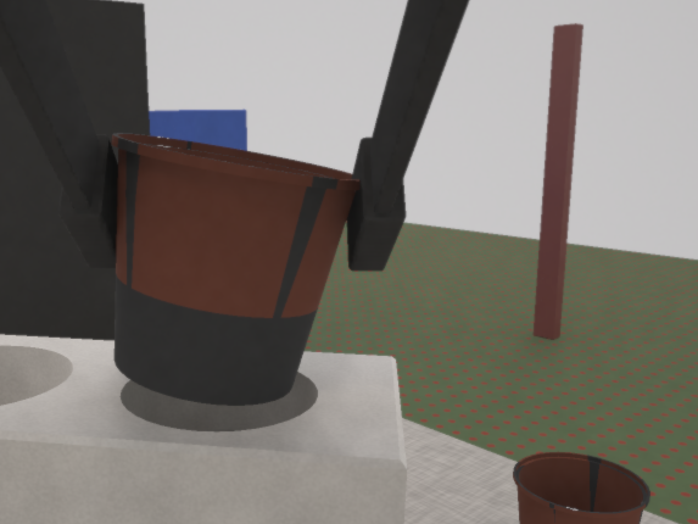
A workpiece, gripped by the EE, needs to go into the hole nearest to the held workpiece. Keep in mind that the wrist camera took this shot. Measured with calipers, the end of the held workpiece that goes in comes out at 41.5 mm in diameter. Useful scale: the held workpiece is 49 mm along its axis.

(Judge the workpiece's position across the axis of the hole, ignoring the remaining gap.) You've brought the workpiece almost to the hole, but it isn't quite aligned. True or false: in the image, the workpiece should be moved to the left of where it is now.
False
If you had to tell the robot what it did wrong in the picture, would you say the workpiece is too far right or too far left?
I'd say it's too far left.
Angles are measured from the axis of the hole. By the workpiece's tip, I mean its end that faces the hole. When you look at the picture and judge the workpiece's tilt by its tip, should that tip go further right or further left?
The tip should go further right.
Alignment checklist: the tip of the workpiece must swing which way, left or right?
right
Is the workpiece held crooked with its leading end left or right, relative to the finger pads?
Left
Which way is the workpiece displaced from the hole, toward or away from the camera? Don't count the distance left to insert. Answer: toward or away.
away
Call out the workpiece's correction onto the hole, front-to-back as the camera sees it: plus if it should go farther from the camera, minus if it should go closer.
-4.0 mm
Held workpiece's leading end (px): (204, 368)
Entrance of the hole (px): (220, 390)
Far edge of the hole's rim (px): (219, 358)
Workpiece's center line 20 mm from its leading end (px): (218, 285)
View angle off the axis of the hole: 69°
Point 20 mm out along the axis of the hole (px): (219, 305)
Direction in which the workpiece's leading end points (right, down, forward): [-0.18, 0.96, 0.21]
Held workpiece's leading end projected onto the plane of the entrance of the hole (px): (204, 384)
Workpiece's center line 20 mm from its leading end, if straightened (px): (204, 283)
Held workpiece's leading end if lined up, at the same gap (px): (220, 373)
